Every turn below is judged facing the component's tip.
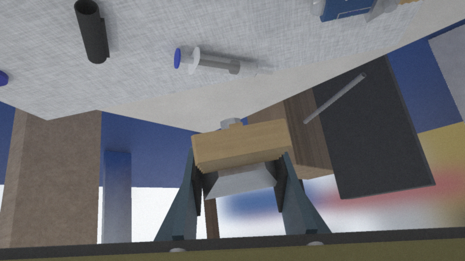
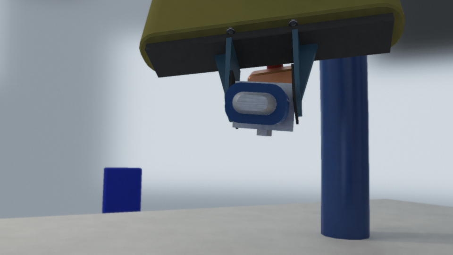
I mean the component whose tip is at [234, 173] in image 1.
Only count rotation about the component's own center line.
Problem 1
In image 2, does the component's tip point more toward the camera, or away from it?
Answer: Toward
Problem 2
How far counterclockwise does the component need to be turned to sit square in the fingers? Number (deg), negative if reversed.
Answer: 8
